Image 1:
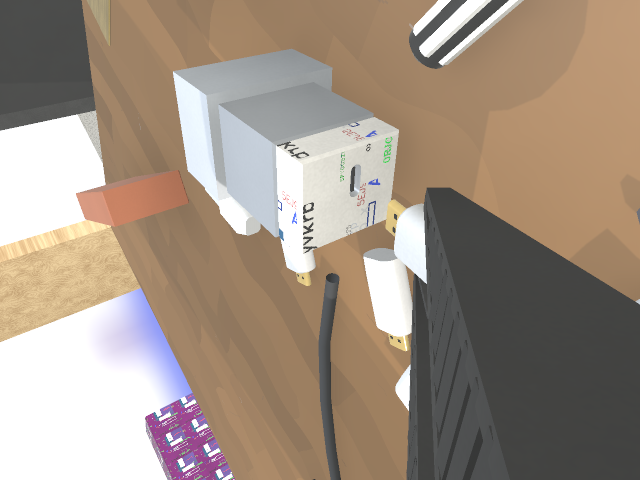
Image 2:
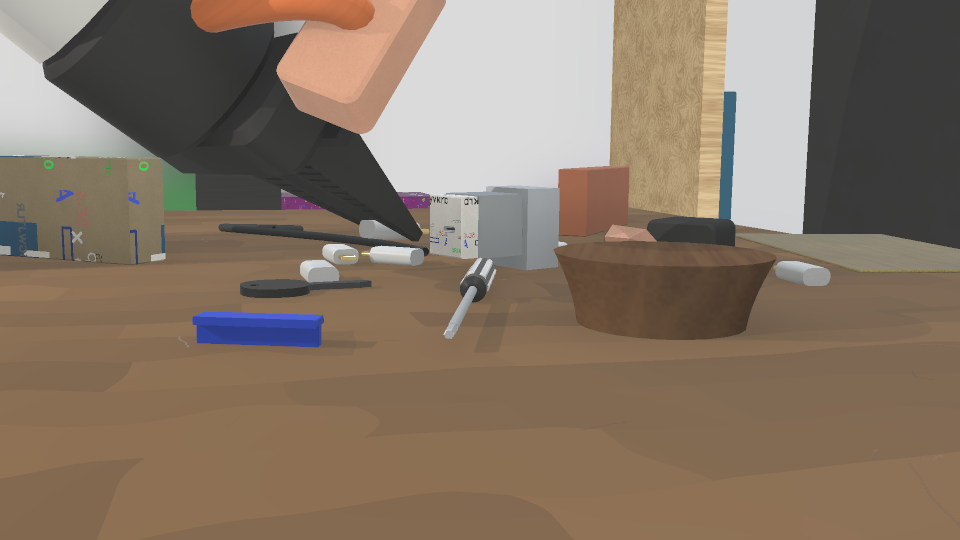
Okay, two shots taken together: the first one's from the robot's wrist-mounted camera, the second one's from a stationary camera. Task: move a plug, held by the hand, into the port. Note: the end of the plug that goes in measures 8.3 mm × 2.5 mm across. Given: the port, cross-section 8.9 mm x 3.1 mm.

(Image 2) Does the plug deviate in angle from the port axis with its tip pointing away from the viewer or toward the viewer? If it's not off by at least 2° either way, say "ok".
ok
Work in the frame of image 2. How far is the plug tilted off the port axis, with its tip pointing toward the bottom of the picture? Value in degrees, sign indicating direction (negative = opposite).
5
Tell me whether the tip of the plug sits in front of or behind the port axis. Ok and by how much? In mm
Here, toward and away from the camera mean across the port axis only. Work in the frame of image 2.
2.9 mm behind
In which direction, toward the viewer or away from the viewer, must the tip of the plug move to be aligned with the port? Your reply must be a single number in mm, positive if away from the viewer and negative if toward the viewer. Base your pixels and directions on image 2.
-2.9
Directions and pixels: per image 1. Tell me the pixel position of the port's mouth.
x=355, y=181
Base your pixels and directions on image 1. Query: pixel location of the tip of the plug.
x=390, y=214
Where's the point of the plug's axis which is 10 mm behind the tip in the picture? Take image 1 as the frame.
x=418, y=237
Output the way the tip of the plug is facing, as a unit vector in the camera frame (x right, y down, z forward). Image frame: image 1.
[-0.51, -0.53, 0.68]
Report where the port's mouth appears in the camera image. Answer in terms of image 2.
x=449, y=229
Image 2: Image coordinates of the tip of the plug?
x=424, y=231
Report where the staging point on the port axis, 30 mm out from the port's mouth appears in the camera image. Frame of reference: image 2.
x=397, y=232
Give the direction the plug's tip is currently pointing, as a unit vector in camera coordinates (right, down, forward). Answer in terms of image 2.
[0.78, 0.01, 0.63]
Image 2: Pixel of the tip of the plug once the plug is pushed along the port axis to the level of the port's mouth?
x=445, y=229
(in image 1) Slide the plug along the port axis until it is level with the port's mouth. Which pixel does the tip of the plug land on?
x=356, y=190
